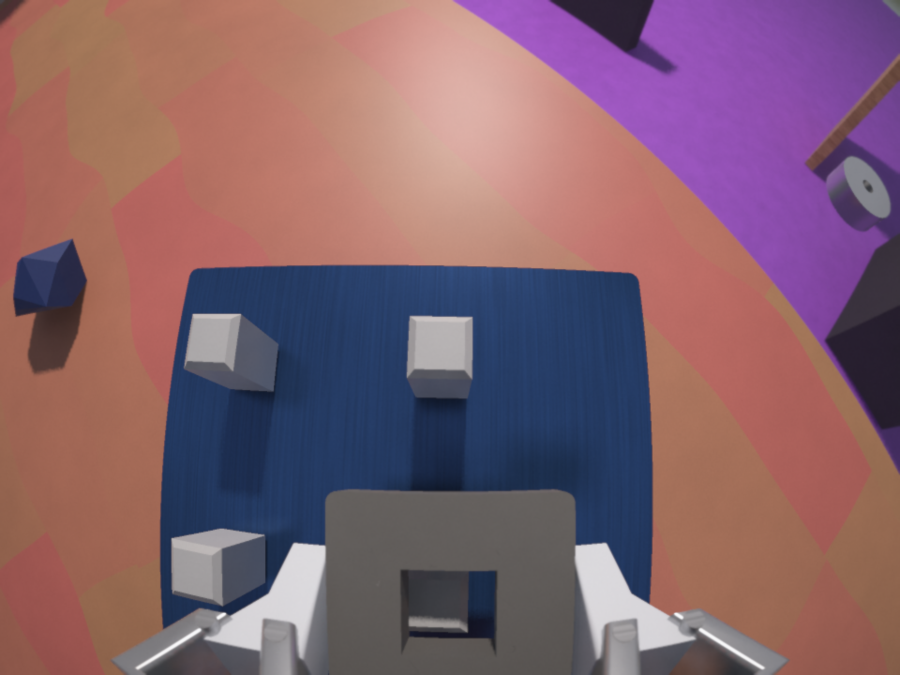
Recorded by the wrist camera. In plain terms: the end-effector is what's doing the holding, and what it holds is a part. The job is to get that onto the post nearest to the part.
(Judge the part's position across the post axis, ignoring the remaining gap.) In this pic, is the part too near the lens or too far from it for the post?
Too near
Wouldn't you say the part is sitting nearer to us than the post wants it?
Yes
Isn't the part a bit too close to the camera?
Yes
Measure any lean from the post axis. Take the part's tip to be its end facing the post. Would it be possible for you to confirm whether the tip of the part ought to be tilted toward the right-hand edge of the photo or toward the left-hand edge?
It ought to be tilted toward the left-hand edge.
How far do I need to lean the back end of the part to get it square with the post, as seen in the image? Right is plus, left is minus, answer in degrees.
3°
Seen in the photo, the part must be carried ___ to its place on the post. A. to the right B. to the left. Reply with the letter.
B
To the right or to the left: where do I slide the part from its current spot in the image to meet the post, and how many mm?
To the left, 4.1 mm
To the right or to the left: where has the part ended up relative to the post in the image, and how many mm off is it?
To the right, 4.1 mm
